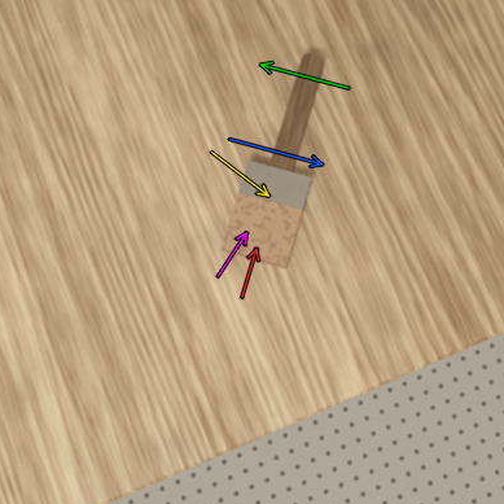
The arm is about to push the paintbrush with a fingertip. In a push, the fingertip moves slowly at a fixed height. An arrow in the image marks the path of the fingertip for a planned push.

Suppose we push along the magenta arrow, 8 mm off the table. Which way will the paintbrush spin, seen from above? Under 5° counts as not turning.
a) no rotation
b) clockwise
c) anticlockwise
a
